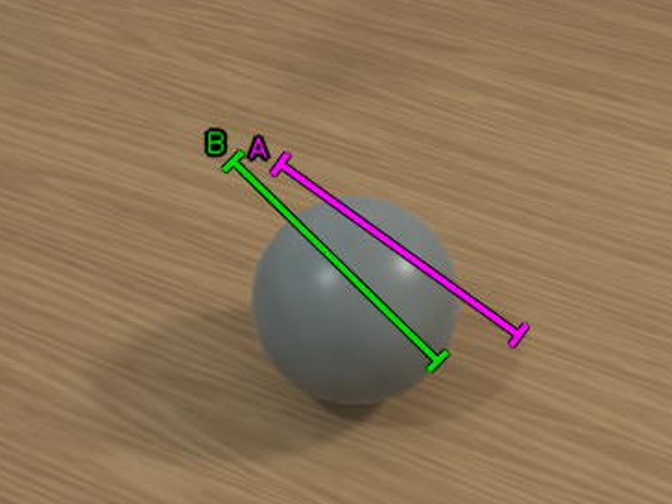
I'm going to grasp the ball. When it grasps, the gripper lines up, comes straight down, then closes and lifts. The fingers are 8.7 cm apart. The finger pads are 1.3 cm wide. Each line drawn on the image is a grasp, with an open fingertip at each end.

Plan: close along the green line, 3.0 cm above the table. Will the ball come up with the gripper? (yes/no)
yes
